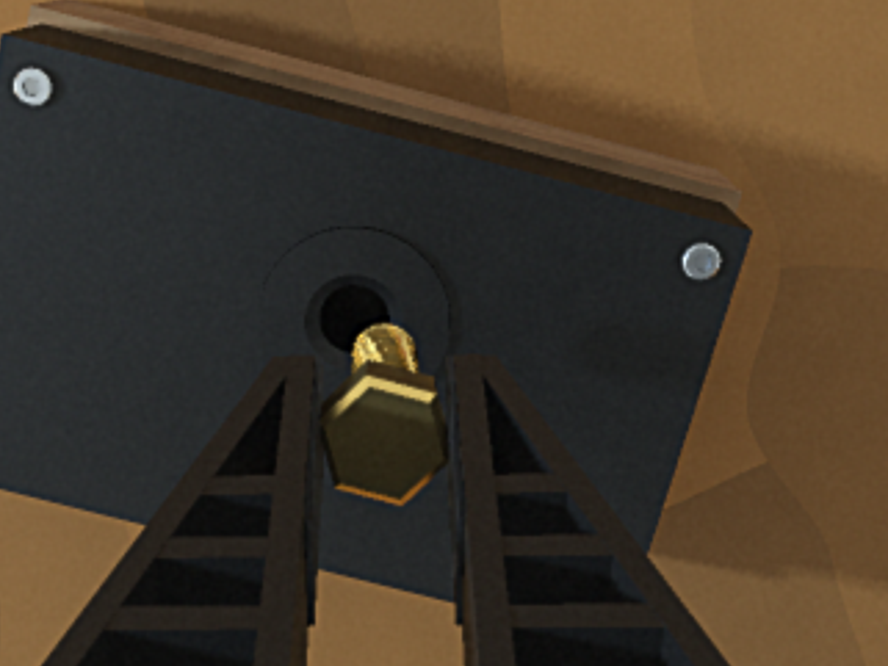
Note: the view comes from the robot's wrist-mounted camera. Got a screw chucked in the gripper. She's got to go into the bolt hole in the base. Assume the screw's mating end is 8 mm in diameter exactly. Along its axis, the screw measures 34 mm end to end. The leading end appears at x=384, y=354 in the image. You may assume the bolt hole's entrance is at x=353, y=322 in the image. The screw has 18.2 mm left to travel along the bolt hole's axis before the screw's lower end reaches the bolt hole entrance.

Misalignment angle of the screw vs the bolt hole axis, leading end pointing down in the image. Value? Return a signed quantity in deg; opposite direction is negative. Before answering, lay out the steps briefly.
Leading end at x=384, y=354
30 mm back along its center line: x=384, y=430
If it were straight, that would be at x=375, y=431
The difference has a component of 0.3 px up in the image
At about 9.15 px/mm, that's 0.3 / 9.15 = 0.0 mm
Its rear end leans asin(0.0 / 30) = 0° that way
Final answer: 0

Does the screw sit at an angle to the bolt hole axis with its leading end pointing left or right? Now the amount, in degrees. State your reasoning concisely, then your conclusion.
Leading end at x=384, y=354
30 mm back along its center line: x=384, y=430
If it were straight, that would be at x=375, y=431
The difference has a component of 9.3 px right
At about 9.62 px/mm, that's 9.3 / 9.62 = 1.0 mm
Its rear end leans asin(1.0 / 30) = 2° that way, so its leading end points left
Final answer: 2 degrees left

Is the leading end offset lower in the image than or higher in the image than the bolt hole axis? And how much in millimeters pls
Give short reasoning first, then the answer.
Leading end at x=384, y=354, bolt hole at x=353, y=322
Gap along the axis ≈ 18.2 mm
Pushed straight in, it lands at x=389, y=318
Its miss has a component of 4.7 px up in the image
Scale that way ≈ 7.25 px/mm
Offset = 4.7 / 7.25 = 0.6 mm
Final answer: 0.6 mm higher

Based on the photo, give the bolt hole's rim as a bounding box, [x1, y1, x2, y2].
[318, 288, 389, 356]

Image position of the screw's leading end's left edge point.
x=353, y=354

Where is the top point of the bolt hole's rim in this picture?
x=353, y=288

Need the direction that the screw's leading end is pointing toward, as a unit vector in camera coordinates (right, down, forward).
[0.00, -0.25, 0.97]
